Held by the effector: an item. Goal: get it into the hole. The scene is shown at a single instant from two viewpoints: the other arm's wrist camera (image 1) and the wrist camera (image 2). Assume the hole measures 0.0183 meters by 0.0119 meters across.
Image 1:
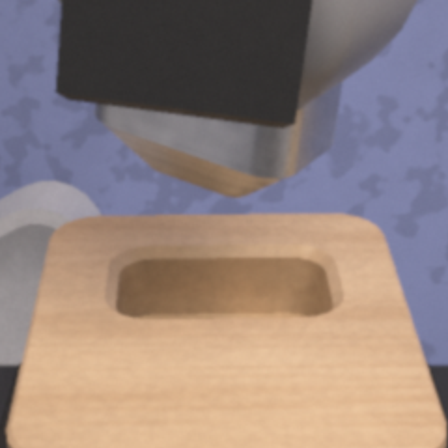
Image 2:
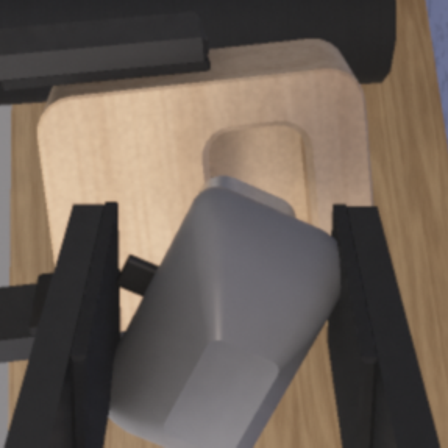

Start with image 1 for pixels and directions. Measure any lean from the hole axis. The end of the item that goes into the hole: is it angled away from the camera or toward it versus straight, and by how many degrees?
Away from the camera, 3.4°
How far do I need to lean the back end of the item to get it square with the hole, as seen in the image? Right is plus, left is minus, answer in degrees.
-6.1°
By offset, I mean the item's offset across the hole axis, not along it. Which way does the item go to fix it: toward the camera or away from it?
Away from the camera, 5.3 mm.
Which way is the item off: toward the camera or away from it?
Toward the camera, 5.3 mm.
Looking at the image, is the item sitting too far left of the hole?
Yes
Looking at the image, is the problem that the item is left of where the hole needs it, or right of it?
It's left of it.
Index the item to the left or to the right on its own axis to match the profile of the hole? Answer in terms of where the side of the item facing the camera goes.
Right
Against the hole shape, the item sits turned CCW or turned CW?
CW
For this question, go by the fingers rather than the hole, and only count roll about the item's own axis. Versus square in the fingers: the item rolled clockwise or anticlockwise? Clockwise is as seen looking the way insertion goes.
Clockwise
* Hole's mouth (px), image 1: (223, 279)
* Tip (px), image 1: (208, 171)
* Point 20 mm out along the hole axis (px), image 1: (223, 57)
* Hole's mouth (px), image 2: (262, 201)
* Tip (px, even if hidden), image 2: (223, 235)
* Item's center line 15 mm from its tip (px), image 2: (221, 312)
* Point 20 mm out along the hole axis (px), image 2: (277, 272)
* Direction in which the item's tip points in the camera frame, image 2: [-0.01, -0.29, 0.96]
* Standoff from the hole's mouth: 12.2 mm
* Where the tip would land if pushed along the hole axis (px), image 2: (218, 195)
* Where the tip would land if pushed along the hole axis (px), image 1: (209, 309)
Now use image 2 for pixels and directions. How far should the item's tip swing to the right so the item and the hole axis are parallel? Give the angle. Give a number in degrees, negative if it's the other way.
-3.9
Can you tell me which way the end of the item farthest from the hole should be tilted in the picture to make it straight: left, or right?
Right
